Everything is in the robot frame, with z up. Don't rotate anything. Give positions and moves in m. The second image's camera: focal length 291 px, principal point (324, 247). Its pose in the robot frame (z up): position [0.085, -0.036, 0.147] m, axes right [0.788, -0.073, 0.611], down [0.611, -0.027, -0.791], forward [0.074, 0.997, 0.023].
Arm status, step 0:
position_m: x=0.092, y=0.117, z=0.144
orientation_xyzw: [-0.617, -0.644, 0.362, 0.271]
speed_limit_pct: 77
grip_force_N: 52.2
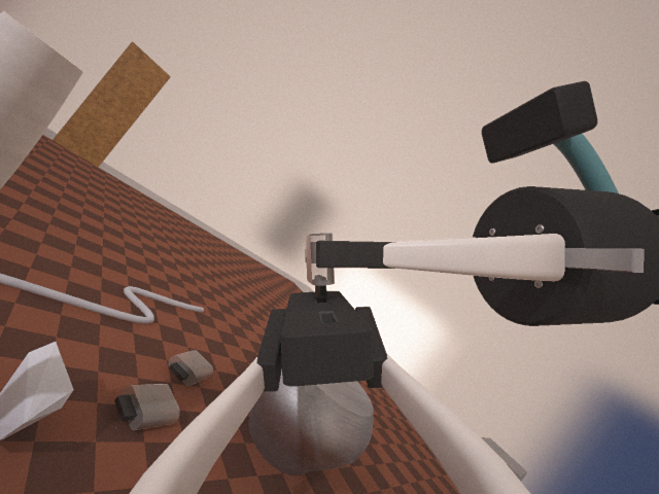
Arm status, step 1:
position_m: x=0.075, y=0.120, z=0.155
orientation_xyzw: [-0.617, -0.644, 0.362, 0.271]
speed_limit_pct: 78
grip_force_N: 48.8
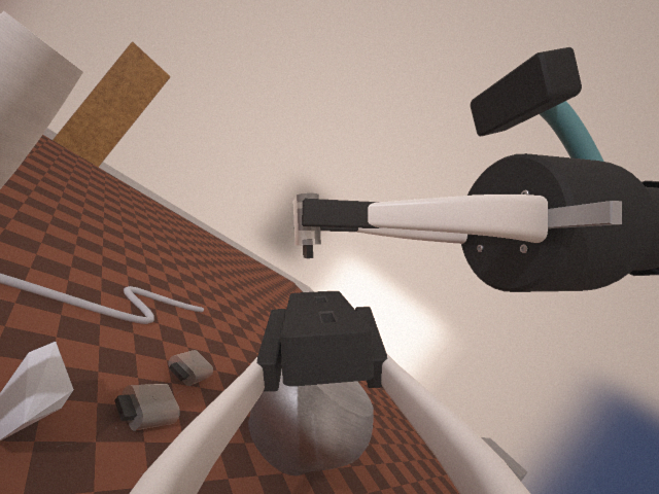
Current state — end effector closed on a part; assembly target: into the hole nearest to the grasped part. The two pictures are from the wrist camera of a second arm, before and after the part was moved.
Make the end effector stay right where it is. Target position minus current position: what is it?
x=0.000, y=0.000, z=0.000
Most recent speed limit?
78%
